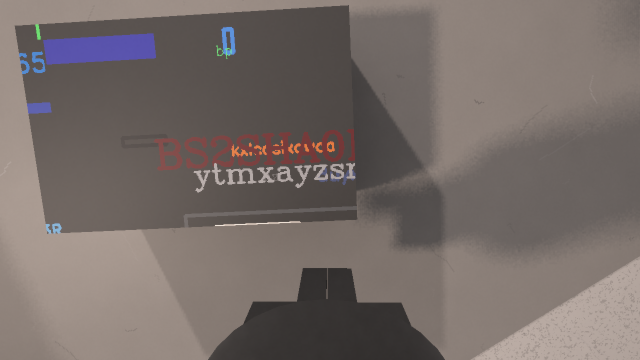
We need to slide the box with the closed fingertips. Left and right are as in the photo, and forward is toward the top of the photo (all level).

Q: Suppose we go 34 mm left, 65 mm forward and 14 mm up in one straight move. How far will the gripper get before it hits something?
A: All the way
